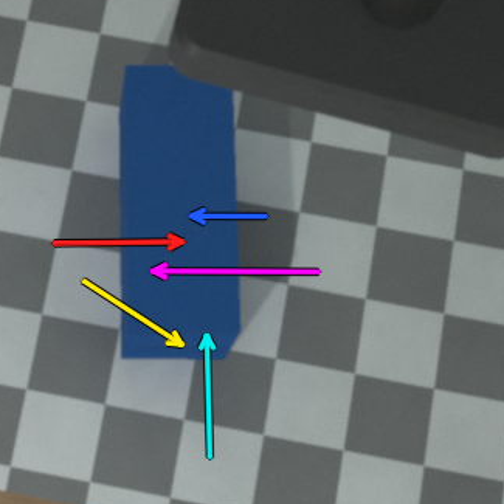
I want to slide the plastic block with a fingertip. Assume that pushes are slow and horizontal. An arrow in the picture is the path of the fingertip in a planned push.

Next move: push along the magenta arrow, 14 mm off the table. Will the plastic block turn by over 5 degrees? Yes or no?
Yes
